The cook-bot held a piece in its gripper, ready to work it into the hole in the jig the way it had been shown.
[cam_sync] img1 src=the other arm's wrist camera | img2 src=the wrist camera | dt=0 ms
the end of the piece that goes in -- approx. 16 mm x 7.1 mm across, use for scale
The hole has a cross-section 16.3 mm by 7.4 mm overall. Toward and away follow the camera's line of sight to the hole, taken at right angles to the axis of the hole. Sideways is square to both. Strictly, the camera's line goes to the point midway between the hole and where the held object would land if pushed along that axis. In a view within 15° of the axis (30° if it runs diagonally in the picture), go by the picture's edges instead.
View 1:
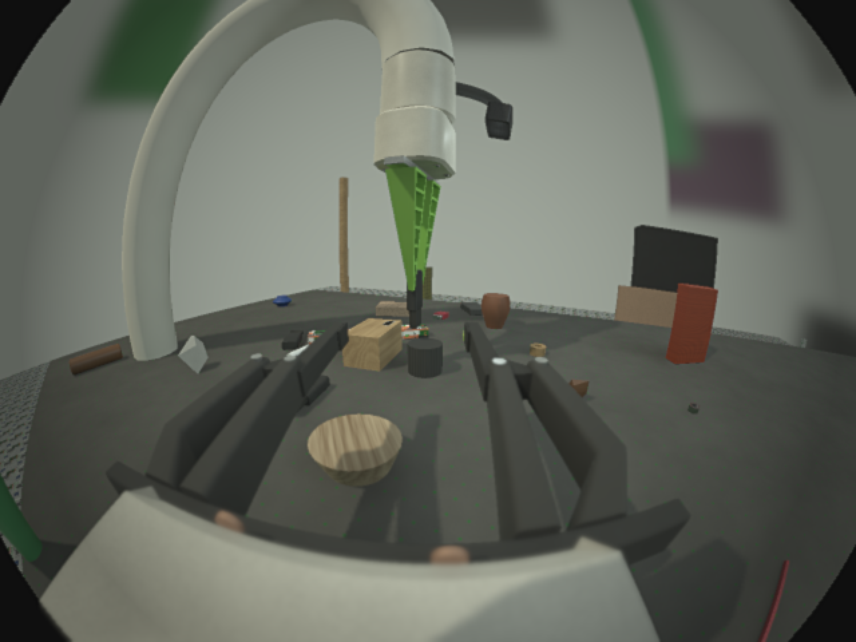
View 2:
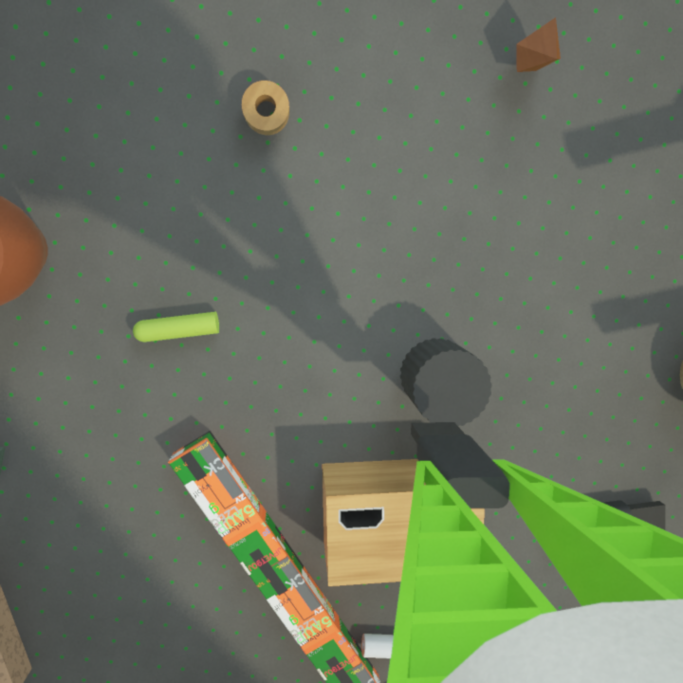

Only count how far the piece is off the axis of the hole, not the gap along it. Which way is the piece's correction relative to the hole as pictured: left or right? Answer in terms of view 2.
Left
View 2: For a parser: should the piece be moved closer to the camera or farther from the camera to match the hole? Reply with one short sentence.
It should be moved farther from the camera.
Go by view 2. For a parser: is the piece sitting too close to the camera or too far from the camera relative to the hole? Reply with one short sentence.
It is too close to the camera.
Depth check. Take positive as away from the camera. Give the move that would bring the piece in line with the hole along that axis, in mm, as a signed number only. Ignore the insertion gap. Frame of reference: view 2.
+24
